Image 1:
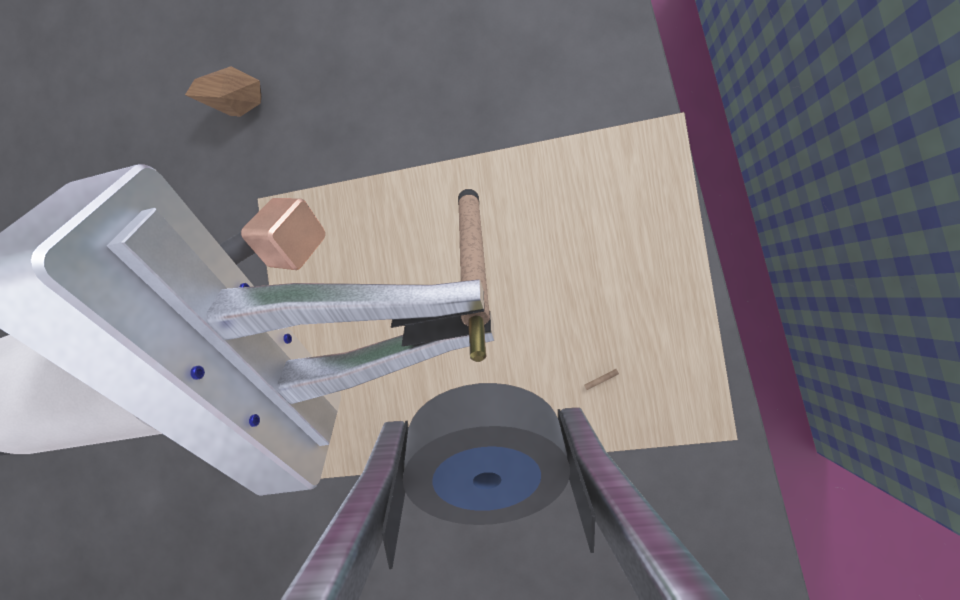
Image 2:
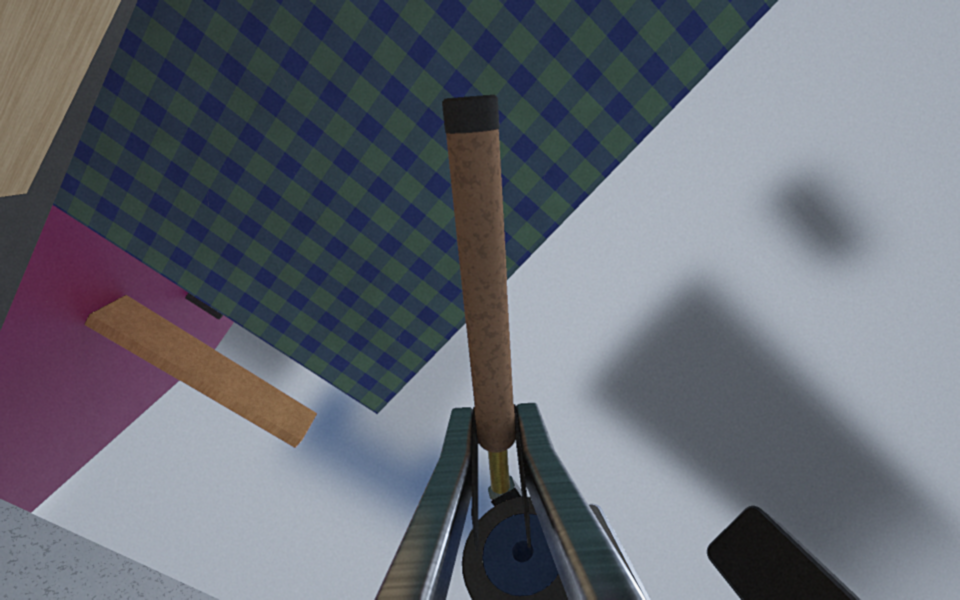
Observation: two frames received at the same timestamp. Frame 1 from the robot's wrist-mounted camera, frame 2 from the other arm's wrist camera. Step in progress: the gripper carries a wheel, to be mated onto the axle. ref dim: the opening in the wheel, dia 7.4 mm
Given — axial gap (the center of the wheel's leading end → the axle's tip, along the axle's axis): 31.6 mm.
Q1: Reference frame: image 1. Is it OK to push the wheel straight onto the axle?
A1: No. Tilt the wheel's rear end 9° farther from the camera, pivoting on its leading end. Shift the wheel 0.0059 m farther from the camera. Then push it straight on.
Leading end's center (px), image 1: [484, 434]
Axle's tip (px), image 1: [478, 358]
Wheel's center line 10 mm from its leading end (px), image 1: [486, 465]
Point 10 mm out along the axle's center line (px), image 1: [479, 383]
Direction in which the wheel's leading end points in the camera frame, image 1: [-0.05, -0.56, 0.83]
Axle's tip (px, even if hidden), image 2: [500, 488]
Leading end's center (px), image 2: [522, 551]
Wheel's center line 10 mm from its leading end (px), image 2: [528, 568]
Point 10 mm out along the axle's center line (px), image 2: [502, 511]
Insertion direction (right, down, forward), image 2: [-0.07, -0.91, -0.41]
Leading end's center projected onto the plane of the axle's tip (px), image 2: [518, 483]
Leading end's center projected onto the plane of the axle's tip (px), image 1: [478, 348]
